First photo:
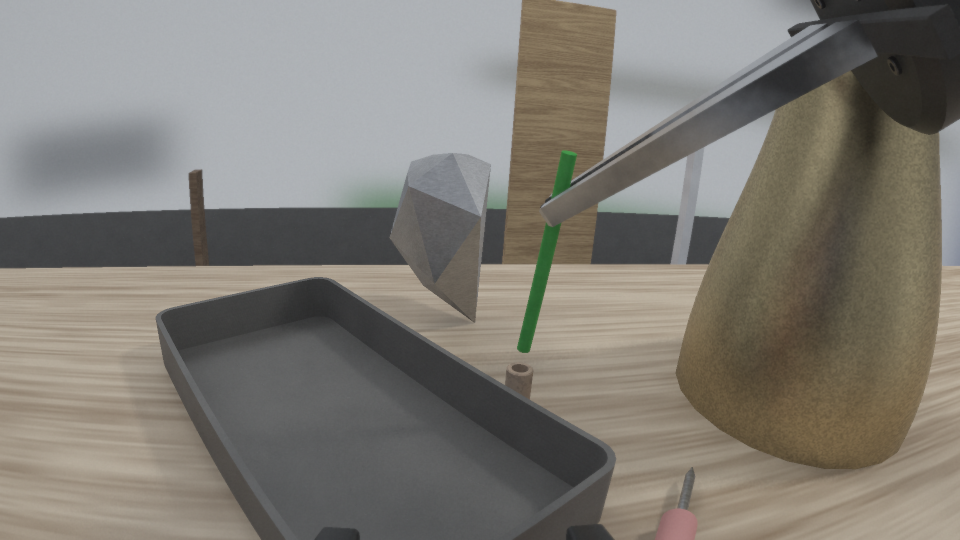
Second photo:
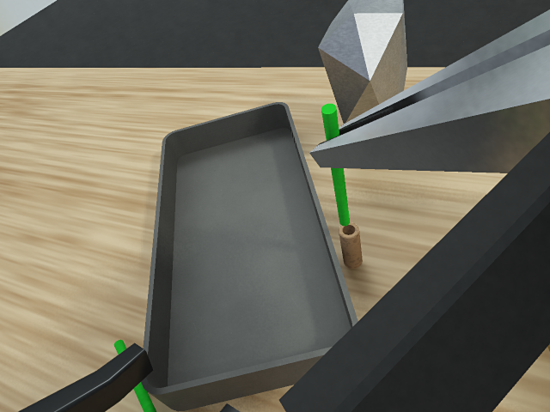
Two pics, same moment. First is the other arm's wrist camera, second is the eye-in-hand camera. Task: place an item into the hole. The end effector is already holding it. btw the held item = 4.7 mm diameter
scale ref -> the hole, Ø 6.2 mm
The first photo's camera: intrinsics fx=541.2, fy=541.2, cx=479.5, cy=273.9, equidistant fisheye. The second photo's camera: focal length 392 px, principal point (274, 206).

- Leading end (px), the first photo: (523, 349)
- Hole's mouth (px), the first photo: (520, 368)
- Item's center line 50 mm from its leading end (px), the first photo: (555, 215)
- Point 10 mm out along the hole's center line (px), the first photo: (522, 343)
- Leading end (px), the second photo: (344, 221)
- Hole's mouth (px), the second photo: (348, 229)
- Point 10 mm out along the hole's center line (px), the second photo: (346, 216)
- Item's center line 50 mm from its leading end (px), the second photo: (334, 150)
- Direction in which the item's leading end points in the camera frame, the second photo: [0.22, 0.53, 0.82]
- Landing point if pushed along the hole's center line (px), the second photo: (346, 233)
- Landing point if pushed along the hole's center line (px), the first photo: (520, 371)

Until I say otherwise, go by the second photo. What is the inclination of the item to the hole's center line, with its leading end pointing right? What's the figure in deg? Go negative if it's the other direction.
-0.1

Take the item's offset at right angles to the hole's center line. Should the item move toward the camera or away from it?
away

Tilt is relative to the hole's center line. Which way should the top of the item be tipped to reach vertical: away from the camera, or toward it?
away

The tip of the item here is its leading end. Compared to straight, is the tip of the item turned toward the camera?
No
